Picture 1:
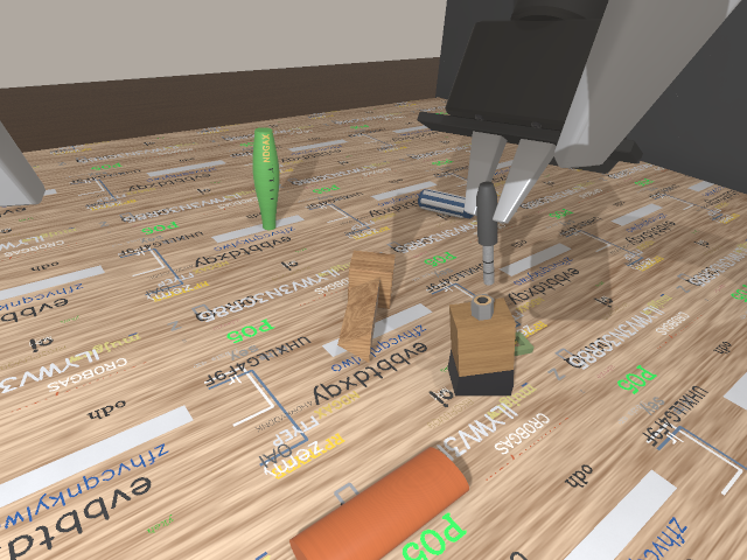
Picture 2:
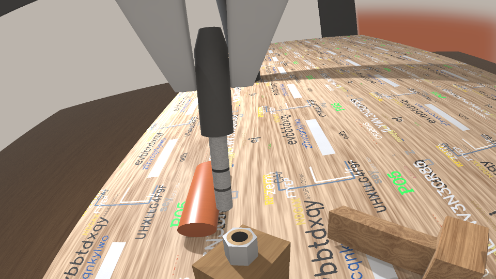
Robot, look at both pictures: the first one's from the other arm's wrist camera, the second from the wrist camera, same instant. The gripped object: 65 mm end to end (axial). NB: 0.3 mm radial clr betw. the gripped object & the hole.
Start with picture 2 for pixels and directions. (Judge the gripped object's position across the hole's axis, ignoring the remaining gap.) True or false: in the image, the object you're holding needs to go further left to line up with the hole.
False
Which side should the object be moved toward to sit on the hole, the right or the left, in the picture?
right
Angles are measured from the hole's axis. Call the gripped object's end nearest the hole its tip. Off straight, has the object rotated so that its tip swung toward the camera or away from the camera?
Toward the camera
